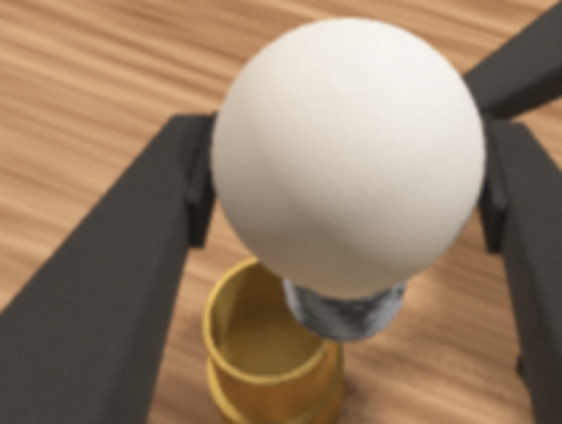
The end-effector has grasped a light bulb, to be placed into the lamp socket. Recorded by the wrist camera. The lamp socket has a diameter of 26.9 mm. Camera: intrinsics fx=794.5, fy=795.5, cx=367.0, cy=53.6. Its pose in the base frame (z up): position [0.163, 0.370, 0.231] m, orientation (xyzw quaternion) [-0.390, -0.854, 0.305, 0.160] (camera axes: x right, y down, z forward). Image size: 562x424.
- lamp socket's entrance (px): (269, 315)
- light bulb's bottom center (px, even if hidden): (345, 284)
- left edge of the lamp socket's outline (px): (208, 321)
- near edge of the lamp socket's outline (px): (271, 377)
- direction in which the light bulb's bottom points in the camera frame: [-0.03, 0.62, 0.79]
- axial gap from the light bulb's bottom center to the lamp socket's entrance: 13.3 mm
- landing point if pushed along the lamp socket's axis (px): (344, 309)
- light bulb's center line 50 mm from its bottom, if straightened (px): (349, 154)
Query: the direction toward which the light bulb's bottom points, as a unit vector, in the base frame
[-0.03, -0.02, -1.00]
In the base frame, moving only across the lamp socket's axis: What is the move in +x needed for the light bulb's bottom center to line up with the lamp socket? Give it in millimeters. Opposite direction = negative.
11.9
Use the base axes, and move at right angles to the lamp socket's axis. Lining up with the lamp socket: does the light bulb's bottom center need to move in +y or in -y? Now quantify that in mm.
-y, 11.7 mm
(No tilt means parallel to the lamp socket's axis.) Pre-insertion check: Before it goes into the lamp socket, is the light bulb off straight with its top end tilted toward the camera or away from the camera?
Its top end is tilted 2° toward the camera.
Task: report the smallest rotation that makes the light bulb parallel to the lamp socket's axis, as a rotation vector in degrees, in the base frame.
[1, -2, 0]
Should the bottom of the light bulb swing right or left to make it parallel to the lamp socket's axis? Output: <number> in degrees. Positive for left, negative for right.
0
